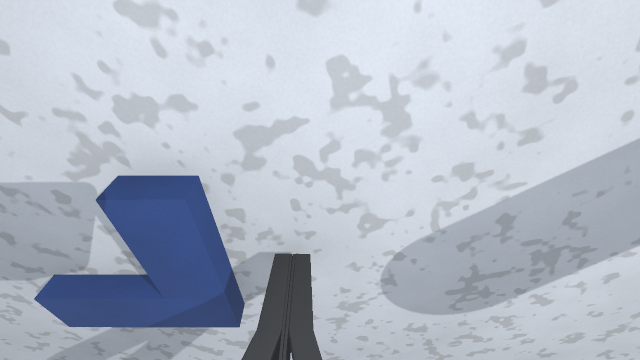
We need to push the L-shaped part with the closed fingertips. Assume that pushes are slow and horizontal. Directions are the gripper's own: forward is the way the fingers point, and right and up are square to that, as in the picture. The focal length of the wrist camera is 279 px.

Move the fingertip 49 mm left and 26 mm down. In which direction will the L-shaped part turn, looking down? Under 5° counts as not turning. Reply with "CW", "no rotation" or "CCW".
CW

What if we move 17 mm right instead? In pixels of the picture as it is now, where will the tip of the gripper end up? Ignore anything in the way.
(333, 267)

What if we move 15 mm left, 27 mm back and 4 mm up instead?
(243, 327)
